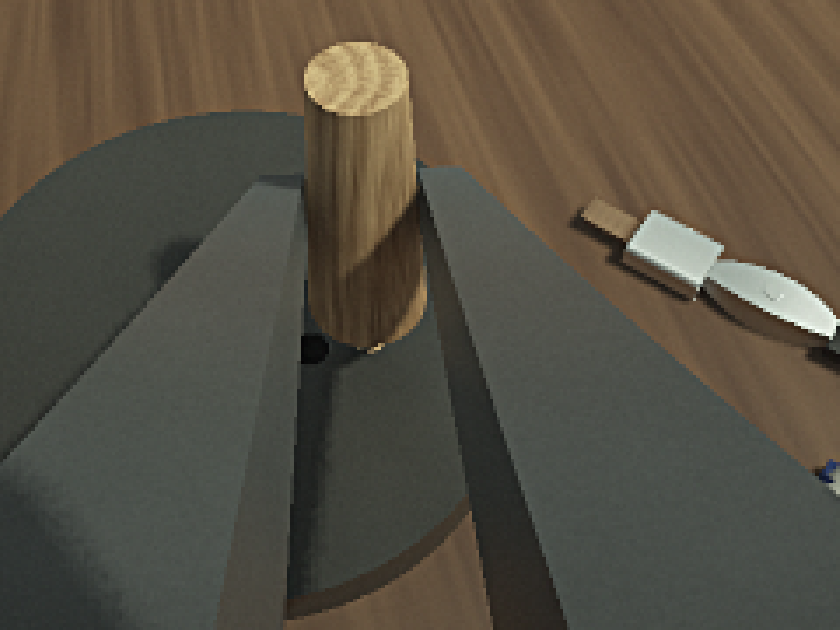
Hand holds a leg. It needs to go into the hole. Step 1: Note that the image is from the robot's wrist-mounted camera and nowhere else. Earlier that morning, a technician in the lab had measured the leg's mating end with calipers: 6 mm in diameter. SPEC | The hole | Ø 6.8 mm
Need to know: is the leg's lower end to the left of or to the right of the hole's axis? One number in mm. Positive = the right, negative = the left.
11.0
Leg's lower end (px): (369, 339)
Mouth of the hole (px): (311, 348)
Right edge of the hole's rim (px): (329, 346)
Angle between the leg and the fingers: 58°
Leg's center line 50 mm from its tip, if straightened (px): (361, 178)
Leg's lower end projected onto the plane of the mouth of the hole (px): (370, 344)
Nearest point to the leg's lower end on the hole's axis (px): (310, 342)
